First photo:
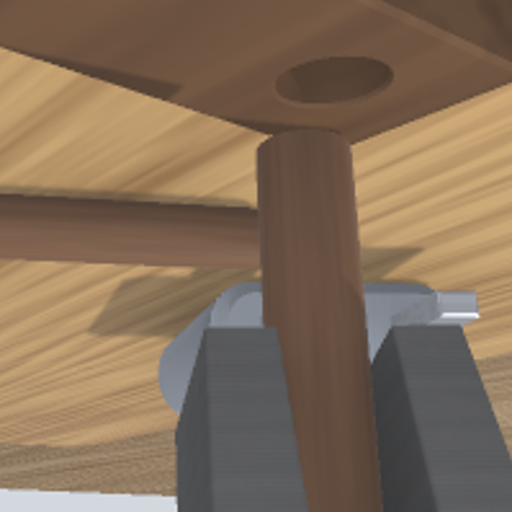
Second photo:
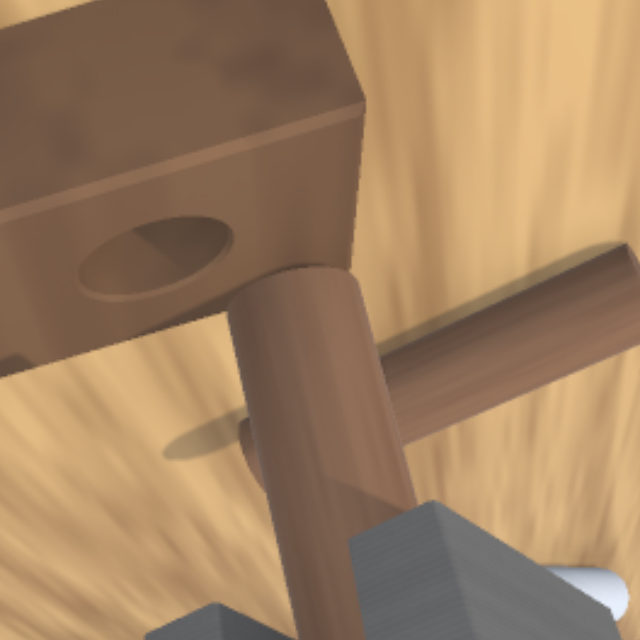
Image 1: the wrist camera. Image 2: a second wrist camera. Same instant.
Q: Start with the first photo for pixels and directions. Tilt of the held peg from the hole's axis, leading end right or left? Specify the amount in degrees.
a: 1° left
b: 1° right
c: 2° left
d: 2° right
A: d
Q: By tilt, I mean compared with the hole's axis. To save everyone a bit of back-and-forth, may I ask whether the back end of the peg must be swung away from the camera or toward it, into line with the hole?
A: Away
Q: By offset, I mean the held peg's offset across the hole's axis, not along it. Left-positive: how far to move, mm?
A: -2.9 mm
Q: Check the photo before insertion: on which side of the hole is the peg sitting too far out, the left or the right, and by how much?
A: The left, 2.9 mm
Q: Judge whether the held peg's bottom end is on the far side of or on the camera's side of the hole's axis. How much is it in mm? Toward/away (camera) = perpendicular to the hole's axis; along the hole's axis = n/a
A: far side, 12.2 mm
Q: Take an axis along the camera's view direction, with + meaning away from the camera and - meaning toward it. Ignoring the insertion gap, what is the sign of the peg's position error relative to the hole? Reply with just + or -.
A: +
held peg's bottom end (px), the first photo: x=303, y=151
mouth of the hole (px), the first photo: x=331, y=83
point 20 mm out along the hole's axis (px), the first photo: x=361, y=339
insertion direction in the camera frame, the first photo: [-0.02, -0.94, 0.34]
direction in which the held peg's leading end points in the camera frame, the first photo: [0.03, -0.90, 0.43]
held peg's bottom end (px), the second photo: x=292, y=300
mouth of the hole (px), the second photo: x=154, y=260
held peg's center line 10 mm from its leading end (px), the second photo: x=328, y=449
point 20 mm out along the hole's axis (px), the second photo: x=263, y=595
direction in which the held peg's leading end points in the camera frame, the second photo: [-0.14, -0.89, 0.44]
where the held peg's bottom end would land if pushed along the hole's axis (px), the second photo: x=289, y=292
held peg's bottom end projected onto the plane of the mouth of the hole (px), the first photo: x=302, y=145
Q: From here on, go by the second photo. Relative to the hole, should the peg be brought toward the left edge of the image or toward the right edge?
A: It should be brought toward the left edge.
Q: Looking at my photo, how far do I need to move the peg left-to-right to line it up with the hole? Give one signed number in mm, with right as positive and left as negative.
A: -6.8 mm
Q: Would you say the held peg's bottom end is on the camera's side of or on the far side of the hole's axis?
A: far side
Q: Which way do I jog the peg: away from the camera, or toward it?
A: toward
